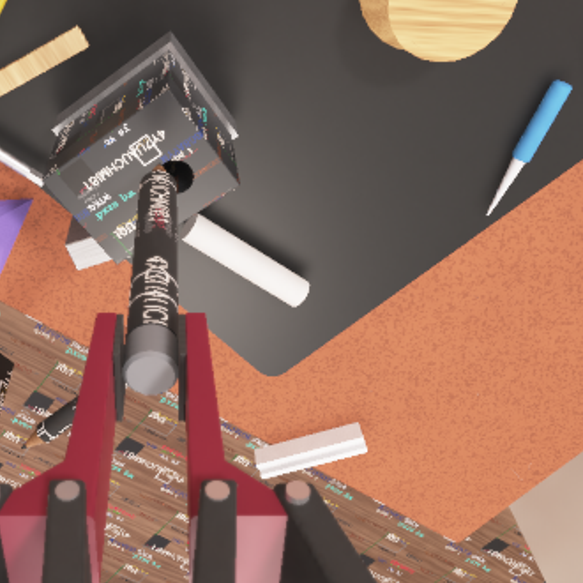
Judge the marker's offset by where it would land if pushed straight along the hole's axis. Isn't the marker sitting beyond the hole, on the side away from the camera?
No
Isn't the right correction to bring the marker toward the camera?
No
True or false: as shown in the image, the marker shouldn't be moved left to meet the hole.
True
